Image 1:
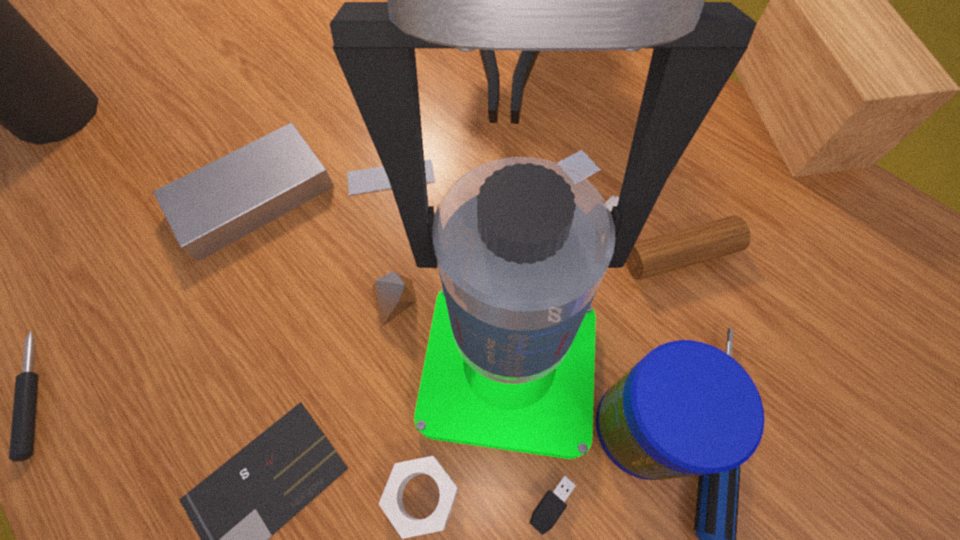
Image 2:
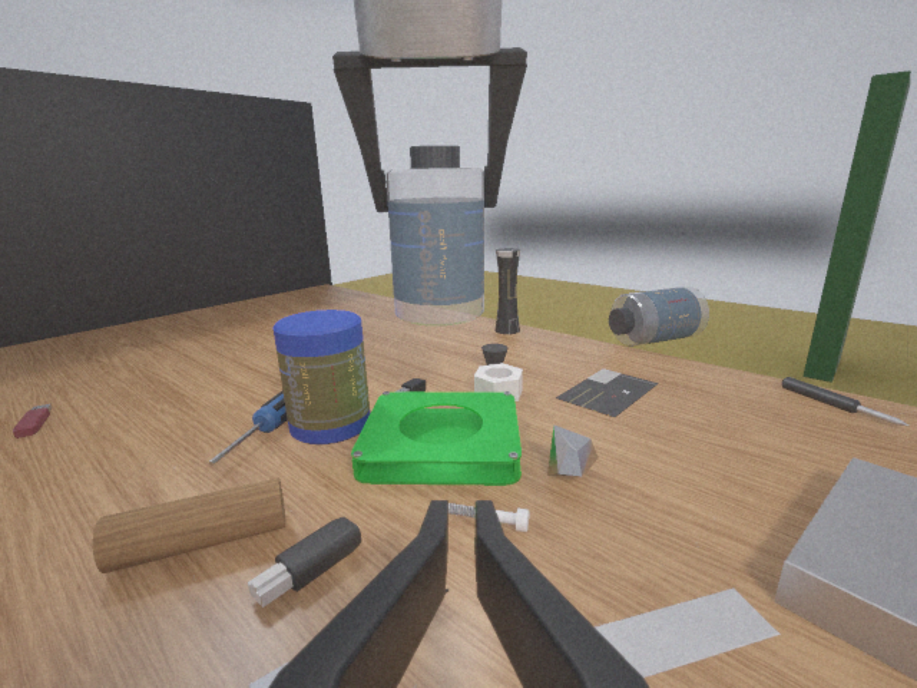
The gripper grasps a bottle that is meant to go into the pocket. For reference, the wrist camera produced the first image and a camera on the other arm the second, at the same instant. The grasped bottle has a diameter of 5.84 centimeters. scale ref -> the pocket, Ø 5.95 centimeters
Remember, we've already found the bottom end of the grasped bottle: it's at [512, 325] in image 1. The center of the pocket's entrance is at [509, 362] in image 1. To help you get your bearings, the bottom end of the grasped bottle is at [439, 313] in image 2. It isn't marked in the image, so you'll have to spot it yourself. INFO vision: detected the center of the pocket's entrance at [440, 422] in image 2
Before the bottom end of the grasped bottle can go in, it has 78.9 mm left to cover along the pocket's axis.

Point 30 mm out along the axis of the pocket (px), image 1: [511, 348]
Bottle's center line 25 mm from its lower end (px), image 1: [514, 304]
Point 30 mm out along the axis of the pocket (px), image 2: [439, 383]
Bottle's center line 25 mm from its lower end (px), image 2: [438, 275]
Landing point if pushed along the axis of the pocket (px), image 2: [443, 420]
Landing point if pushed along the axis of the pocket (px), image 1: [506, 366]
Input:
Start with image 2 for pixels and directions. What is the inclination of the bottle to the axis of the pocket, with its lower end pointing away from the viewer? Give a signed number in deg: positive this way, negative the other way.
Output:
1
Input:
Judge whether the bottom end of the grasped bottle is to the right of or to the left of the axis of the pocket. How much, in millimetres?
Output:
2 mm right
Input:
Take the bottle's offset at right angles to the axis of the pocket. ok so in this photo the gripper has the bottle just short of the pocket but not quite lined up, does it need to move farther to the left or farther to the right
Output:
farther to the left
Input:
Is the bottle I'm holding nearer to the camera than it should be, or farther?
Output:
It's farther than it should be.
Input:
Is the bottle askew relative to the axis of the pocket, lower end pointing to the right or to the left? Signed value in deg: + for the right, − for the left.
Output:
-1
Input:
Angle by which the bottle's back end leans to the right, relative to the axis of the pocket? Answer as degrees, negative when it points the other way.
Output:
1
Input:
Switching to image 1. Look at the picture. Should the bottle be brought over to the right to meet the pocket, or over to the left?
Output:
right
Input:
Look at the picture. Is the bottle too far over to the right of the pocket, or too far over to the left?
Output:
left
